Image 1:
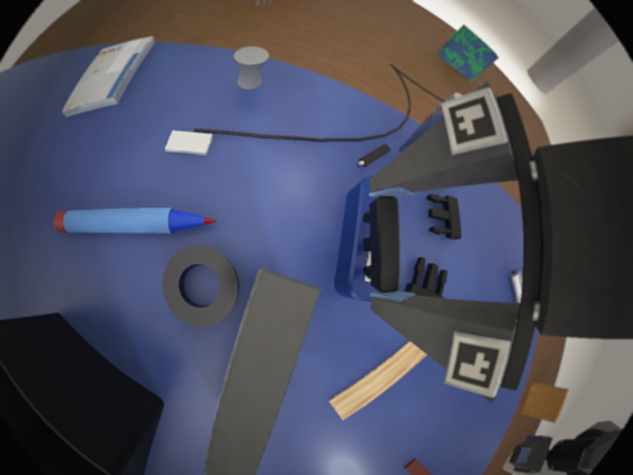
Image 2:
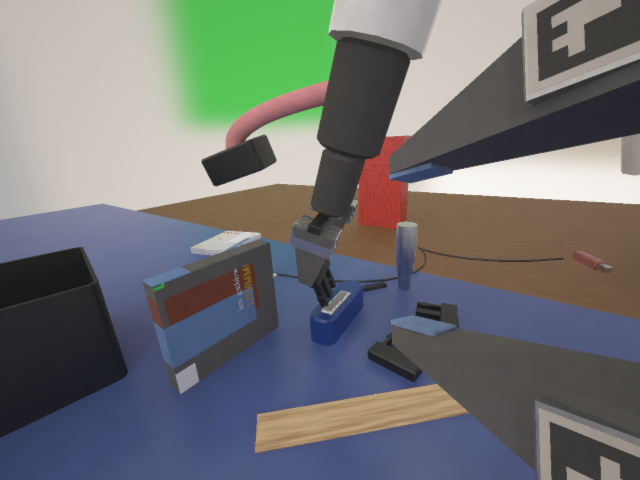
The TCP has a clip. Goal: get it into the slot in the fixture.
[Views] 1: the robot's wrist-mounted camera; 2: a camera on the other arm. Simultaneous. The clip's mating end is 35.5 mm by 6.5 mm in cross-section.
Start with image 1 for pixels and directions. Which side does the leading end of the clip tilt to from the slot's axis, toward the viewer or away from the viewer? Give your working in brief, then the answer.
If it were straight, the clip would be seen about 30° from end-on
It's seen about 13° from end-on
Its back end leans 30 - 13 = 17° toward the viewer, so its leading end points away from the viewer
Answer: away

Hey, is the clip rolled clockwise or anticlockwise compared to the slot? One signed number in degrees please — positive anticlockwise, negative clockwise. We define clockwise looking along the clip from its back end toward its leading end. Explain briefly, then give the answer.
Across its leading end, its midline runs from [368, 216] to [368, 273]
Matched to the slot, that would run from [373, 216] to [363, 272]
So it's rolled about 12° anticlockwise
Answer: +12

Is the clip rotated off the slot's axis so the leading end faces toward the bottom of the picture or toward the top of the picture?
up

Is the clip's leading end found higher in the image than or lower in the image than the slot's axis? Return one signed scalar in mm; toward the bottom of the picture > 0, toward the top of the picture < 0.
-3.6

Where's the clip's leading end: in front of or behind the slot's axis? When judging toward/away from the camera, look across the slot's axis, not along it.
in front

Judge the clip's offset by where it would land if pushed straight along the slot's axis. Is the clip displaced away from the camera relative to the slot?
No
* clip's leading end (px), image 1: [368, 244]
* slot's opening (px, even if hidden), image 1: [377, 248]
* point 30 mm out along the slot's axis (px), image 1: [409, 241]
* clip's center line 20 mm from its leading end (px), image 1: [378, 244]
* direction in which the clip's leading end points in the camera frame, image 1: [0.00, 0.03, 1.00]
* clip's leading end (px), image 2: [329, 295]
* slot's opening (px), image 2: [336, 300]
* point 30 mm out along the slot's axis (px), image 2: [335, 270]
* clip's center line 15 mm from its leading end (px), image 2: [323, 282]
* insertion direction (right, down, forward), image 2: [0.04, 0.95, 0.32]
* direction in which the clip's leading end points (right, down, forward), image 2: [0.34, 0.88, 0.34]
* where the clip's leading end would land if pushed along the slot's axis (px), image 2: [329, 298]
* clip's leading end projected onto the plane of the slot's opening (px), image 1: [366, 245]

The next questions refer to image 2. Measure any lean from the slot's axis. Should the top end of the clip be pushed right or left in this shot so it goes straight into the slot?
Right.
